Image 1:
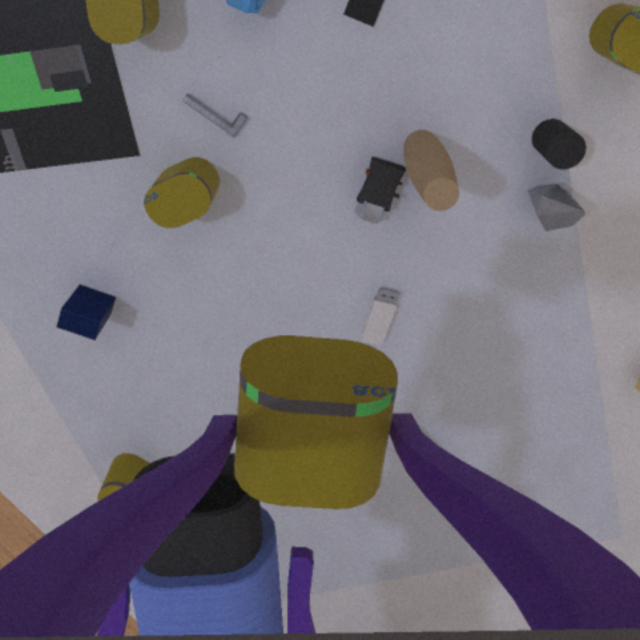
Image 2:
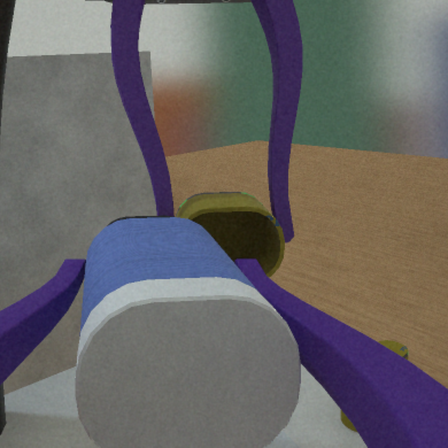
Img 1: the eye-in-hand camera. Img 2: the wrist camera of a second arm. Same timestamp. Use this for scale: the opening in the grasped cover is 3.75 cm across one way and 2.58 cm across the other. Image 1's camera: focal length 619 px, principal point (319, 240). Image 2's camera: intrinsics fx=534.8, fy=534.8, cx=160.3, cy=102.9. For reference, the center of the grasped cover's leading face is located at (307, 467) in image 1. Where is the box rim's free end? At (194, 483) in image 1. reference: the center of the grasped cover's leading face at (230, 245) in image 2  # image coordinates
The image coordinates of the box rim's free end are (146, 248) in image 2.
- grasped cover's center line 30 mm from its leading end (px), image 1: (318, 378)
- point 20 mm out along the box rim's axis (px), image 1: (186, 425)
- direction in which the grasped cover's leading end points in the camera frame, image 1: [-0.10, 0.92, 0.37]
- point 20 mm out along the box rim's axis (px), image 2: (142, 235)
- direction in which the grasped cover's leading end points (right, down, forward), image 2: [-0.01, 0.00, -1.00]
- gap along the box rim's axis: 2.7 mm
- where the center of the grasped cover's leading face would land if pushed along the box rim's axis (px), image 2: (232, 247)
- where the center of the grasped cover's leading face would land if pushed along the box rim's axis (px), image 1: (308, 475)
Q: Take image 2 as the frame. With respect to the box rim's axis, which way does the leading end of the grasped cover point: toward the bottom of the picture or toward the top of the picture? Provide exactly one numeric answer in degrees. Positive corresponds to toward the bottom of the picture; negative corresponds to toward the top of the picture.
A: 0
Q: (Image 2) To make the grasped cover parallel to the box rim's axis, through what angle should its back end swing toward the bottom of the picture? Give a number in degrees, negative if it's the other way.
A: 0
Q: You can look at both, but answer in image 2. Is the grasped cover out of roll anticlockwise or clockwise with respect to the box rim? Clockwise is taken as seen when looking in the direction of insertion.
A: clockwise
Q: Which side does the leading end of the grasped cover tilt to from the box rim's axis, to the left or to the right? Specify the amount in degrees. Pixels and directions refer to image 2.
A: left, 7°
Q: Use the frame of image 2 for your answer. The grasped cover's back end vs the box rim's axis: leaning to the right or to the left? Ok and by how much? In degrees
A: right, 7°
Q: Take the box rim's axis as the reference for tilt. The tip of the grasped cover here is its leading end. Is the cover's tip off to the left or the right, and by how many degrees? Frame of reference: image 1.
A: The left, 7°
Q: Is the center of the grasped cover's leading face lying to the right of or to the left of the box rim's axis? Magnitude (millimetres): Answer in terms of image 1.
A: right, 31.8 mm
